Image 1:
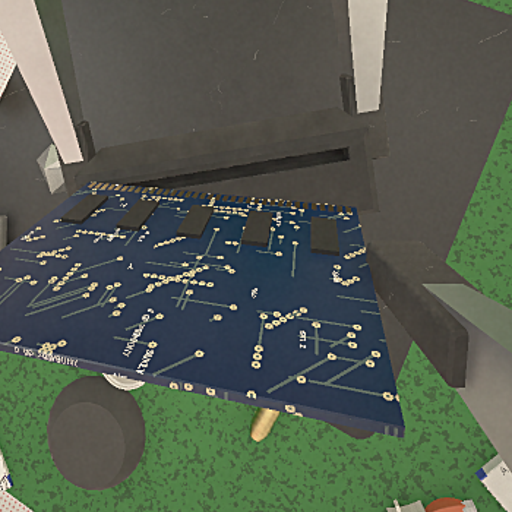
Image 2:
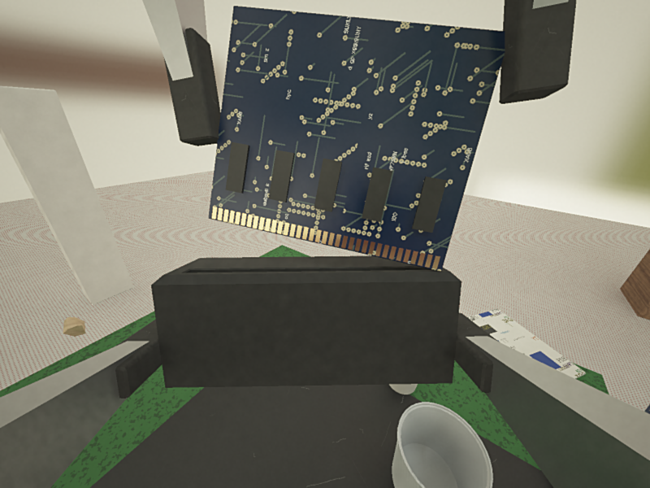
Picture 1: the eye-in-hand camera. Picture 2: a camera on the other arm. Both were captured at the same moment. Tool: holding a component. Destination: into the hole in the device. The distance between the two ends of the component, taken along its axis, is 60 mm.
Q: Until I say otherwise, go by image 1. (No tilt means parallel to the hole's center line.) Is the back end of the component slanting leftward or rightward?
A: It slants leftward.

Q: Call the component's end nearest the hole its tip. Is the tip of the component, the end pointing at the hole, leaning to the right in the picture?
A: Yes

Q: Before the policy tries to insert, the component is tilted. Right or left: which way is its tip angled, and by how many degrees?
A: Right, 12 degrees

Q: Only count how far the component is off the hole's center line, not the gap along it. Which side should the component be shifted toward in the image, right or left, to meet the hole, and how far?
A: Right, 0.8 mm

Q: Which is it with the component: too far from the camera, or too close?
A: Too far from the camera, 3.1 mm.

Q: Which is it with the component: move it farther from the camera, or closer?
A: Move it closer to the camera, 3.1 mm.

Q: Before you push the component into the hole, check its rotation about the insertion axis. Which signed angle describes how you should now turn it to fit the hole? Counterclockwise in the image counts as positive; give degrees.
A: +10°

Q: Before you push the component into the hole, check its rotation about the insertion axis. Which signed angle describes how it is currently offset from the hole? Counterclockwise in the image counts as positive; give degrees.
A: -10°

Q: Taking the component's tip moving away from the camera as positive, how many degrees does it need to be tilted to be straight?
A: 3°

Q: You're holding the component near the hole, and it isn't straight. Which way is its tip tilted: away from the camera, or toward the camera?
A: toward

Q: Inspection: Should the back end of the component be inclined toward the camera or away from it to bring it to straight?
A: The back end should be inclined 3° toward the camera.
